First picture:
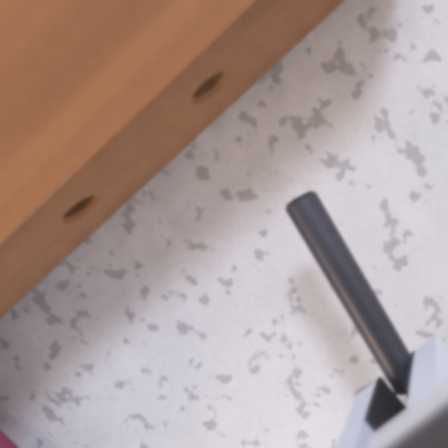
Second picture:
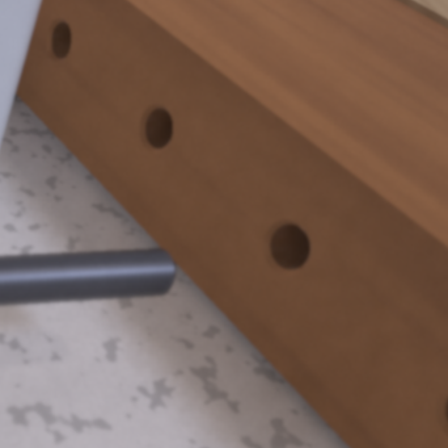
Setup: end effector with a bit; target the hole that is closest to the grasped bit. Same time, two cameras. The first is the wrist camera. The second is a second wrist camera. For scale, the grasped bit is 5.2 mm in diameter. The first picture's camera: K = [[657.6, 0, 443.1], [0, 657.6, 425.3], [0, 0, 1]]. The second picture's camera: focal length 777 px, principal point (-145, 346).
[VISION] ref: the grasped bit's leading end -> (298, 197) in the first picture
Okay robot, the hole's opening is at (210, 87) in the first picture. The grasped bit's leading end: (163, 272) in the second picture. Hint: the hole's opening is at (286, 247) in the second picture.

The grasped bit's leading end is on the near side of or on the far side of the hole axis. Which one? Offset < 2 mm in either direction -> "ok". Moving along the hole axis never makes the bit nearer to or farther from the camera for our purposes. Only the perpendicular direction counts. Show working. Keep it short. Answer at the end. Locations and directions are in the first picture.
The first picture: leading end at (298, 197), hole at (210, 87)
The second picture: leading end at (163, 272), hole at (286, 247)
Let g be the gap along the axis, d the offset away from the first picture's camera, and s the offset to the right in the first picture
s ≈ 0.0 mm
In the first picture it looks 17.2 mm out along the axis: 0.96 g + 0.28 d = 17.2
In the second picture it looks 0.0 mm across the axis (down is positive): 0.54 d + 0.84 s = 0.0
Solving: g = 17.9 mm, d = 0.0 mm
Answer: ok
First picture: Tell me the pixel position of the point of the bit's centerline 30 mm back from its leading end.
(403, 375)
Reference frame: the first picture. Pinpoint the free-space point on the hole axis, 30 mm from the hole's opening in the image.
(353, 265)
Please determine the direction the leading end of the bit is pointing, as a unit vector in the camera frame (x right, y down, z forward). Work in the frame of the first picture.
[-0.49, -0.83, -0.28]
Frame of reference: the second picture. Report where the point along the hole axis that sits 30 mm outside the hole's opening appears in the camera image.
(70, 290)
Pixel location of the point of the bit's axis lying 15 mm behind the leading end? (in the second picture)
(37, 278)
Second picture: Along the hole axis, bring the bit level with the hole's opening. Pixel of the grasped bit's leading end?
(286, 247)
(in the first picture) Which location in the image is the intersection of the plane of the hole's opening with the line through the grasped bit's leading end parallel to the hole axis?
(210, 87)
